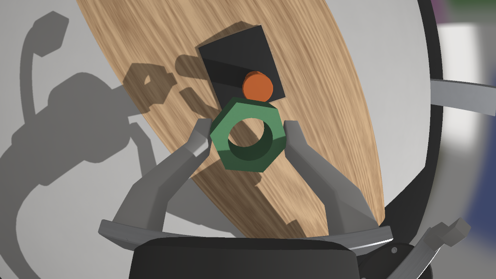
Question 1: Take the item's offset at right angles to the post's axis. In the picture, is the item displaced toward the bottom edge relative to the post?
Yes
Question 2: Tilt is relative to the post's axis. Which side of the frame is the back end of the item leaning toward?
Right
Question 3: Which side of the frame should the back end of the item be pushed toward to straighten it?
Left
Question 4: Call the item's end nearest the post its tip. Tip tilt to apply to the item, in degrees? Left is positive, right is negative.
-10°
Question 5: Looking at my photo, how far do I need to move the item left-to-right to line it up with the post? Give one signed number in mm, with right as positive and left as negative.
+7.5 mm
